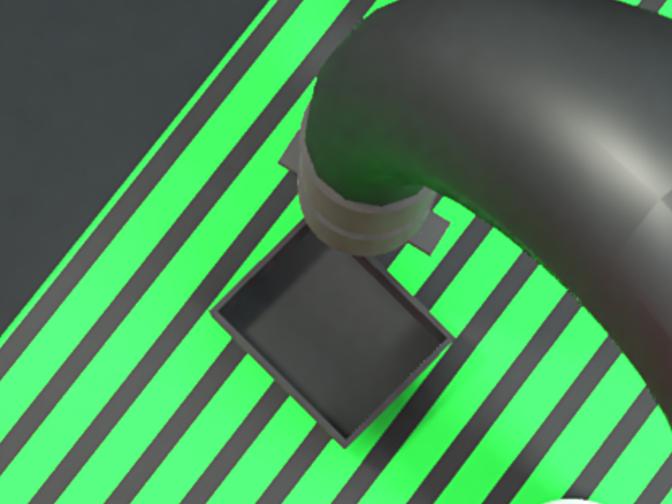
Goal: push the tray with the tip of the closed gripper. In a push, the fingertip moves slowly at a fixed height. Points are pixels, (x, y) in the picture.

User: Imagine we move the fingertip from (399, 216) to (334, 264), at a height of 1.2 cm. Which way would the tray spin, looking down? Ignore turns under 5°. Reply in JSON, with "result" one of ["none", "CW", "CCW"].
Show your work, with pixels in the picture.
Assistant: In the picture, it goes mostly left.
The center of mass is at (331, 329).
The push's line passes above the center of mass.
Pushing left, above the center of mass, turns it counterclockwise.
Answer: {"result": "CCW"}
